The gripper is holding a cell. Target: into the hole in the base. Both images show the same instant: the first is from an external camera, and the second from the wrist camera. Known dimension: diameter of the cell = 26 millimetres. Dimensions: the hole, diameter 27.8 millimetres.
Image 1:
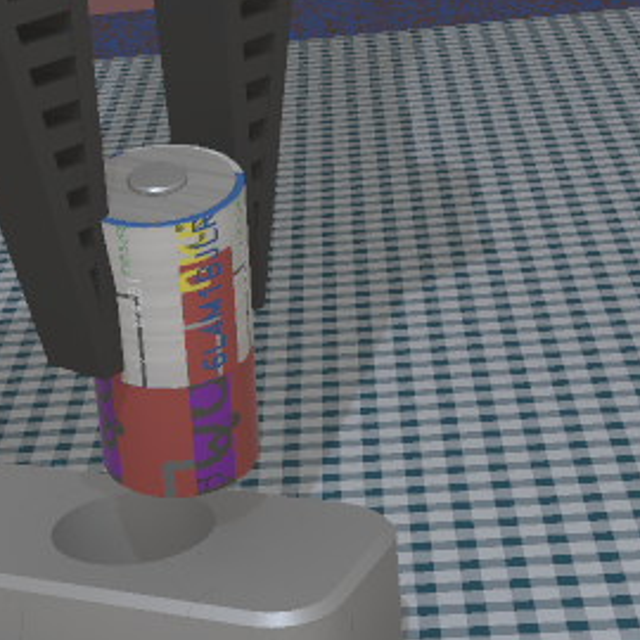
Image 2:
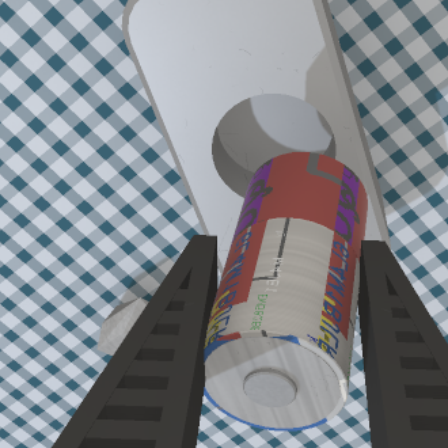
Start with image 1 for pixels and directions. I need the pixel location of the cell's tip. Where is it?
x=181, y=452

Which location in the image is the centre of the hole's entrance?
x=133, y=526

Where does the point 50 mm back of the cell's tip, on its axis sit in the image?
x=157, y=182

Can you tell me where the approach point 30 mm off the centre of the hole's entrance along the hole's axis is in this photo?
x=113, y=360

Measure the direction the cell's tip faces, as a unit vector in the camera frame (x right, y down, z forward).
[0.10, 0.79, 0.60]

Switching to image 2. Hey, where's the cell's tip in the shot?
x=307, y=200

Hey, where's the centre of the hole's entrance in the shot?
x=273, y=151

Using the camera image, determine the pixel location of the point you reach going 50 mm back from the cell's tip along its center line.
x=270, y=385

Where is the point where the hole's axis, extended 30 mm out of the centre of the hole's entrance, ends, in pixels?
x=269, y=220

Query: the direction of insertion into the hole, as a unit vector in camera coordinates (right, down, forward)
[0.03, -0.50, 0.87]

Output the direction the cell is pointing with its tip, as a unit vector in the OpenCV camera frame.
[0.16, -0.62, 0.77]

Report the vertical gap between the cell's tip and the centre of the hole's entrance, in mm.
12 mm

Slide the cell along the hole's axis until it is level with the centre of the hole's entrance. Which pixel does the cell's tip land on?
x=306, y=174

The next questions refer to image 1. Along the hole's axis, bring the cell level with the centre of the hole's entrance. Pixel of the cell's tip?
x=188, y=518

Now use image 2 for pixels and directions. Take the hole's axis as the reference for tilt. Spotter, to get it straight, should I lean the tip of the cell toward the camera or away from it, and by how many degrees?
Away from the camera, 9.2°

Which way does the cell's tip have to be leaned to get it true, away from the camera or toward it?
Away

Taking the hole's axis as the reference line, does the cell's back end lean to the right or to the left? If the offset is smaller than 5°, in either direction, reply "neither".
left

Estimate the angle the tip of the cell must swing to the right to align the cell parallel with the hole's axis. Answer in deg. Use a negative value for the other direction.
-7.3

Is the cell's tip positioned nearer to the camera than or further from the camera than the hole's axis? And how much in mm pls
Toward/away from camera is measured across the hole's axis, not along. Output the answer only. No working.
further, 6 mm

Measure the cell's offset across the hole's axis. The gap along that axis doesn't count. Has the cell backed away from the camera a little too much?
Yes

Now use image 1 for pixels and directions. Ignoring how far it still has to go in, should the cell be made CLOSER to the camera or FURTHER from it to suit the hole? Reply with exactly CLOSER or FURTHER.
CLOSER
